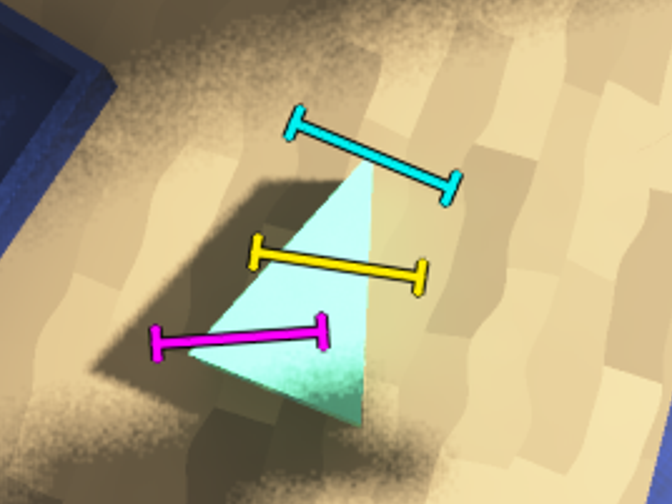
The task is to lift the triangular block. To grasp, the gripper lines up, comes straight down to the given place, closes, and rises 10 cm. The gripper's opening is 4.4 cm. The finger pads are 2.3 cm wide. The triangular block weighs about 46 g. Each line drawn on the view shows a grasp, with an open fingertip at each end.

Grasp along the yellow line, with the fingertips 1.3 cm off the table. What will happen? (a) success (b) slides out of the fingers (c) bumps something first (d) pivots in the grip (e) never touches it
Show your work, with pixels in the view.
Open fingertips: [255, 252] and [420, 277]
Way in: clear.
The fingers overlap it by 2.2 cm from their tips.
Width at the pads: 2.7 cm
Once gripped, the pads press on it about 20° from head-on.
Weight: about 46 g
Center of mass: [310, 315], 1.4 cm horizontally from the middle of where it's gripped
The pads can hold that.
Answer: a
